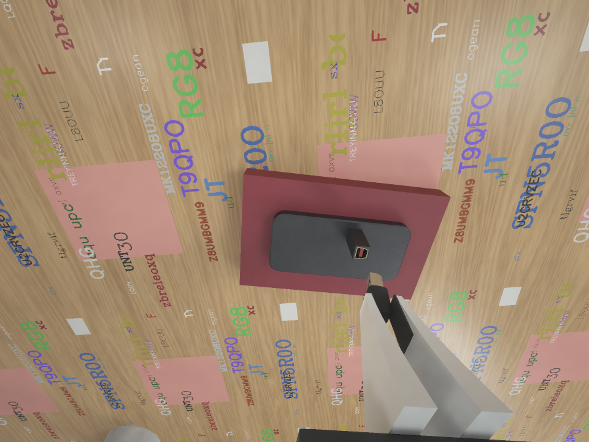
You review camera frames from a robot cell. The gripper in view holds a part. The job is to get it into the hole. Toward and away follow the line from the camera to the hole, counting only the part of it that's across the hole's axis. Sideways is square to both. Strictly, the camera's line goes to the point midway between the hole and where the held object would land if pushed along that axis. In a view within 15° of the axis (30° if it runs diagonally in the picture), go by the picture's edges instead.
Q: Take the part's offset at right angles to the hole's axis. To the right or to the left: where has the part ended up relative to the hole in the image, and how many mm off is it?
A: To the right, 1.2 mm

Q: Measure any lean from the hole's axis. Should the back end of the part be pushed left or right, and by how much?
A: Right, 11°
